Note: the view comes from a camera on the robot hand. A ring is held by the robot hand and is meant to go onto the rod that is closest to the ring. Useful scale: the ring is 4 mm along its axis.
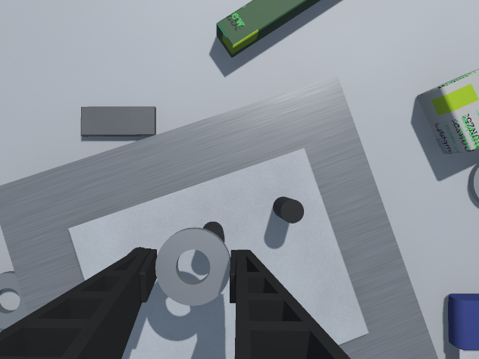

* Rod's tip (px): (212, 239)
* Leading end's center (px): (194, 264)
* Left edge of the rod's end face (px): (200, 239)
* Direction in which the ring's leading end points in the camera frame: [0.00, 0.07, 1.00]

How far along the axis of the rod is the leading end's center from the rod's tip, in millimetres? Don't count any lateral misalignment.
Unclear when looking along the axis: about 0 to 16 mm. A look from the side would settle it.
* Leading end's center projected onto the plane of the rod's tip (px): (196, 256)

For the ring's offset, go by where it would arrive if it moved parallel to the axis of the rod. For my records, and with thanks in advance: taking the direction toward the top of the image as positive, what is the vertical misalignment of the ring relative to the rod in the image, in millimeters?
-6.5 mm

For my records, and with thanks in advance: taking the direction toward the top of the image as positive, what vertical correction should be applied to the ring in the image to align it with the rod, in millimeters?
+6.5 mm

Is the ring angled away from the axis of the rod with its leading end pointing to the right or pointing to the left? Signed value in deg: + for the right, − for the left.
4
